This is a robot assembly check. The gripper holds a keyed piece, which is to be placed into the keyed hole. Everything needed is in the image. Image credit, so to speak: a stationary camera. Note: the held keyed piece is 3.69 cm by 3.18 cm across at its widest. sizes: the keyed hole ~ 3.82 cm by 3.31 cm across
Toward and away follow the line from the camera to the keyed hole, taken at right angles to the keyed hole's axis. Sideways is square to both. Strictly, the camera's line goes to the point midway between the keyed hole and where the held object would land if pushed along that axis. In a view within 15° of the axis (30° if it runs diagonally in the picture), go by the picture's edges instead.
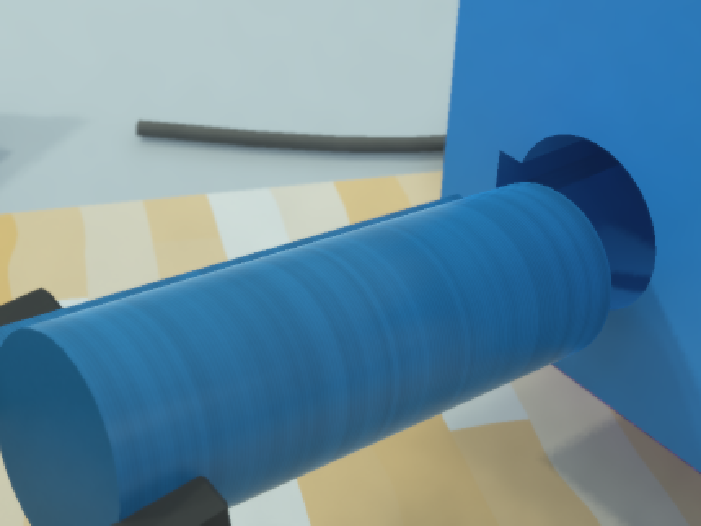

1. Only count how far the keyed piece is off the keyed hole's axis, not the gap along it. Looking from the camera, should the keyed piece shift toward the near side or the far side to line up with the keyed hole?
Near side

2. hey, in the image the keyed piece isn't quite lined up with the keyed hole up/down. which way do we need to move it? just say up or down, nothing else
up

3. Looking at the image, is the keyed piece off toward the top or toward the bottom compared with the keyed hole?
It's off toward the bottom of the image.

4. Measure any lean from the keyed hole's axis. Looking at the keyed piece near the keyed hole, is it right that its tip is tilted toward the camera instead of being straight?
No

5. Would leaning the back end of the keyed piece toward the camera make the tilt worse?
Yes

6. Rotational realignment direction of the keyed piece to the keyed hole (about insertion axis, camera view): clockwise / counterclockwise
counterclockwise

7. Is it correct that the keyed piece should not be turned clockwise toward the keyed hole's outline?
Yes

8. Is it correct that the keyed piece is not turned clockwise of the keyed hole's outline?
No

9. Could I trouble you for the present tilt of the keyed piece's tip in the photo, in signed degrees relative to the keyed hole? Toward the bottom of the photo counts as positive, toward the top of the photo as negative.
+3°
